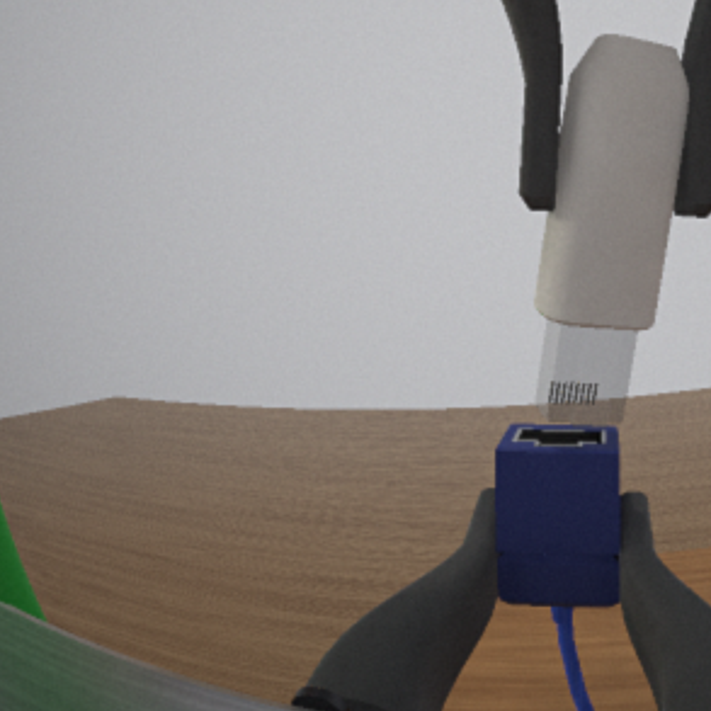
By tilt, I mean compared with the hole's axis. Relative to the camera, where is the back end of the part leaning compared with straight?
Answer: Toward the camera
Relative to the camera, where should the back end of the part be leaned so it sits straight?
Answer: Away from the camera
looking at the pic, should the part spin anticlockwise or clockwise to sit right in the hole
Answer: clockwise
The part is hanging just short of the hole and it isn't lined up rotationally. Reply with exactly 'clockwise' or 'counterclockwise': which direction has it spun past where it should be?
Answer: counterclockwise
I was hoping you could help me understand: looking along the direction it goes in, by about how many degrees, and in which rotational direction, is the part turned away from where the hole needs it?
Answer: 21.0° counterclockwise
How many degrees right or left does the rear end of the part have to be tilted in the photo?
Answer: 8.1° left.
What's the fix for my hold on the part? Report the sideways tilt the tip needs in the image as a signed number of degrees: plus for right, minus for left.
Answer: 8.1°
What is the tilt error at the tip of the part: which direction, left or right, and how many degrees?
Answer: Left, 8.1°
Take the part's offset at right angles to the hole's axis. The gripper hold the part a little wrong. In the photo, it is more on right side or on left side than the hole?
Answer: Right side
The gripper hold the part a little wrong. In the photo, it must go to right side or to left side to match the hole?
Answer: Left side
